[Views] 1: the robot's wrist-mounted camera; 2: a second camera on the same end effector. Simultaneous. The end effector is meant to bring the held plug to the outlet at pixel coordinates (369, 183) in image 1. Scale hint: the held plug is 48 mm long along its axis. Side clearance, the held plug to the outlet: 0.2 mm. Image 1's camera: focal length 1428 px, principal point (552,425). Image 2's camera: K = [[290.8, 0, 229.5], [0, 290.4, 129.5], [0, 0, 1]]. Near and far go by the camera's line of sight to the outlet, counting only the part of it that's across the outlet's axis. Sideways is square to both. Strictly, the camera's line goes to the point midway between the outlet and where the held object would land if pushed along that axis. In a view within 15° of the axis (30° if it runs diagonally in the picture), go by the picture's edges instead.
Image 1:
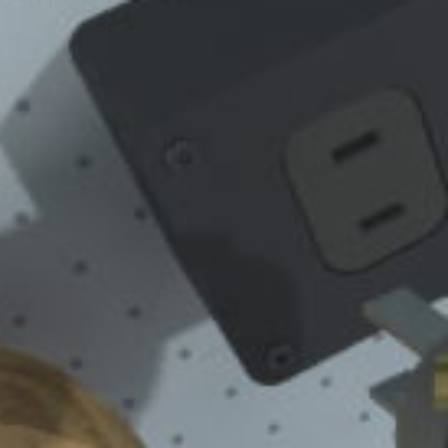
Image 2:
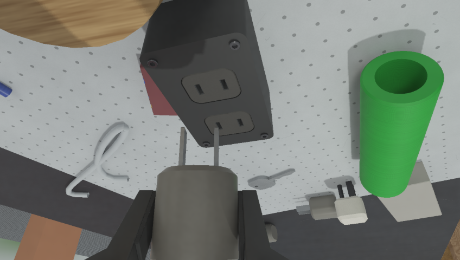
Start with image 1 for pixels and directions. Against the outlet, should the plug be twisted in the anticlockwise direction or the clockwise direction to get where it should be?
anticlockwise
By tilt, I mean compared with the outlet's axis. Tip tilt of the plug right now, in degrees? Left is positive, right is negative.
+11°
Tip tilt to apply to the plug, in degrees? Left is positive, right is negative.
-11°
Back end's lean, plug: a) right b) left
a
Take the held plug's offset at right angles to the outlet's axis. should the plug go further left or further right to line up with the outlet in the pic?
further right
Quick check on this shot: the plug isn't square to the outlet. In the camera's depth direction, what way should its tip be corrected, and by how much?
Away from the camera, 7°
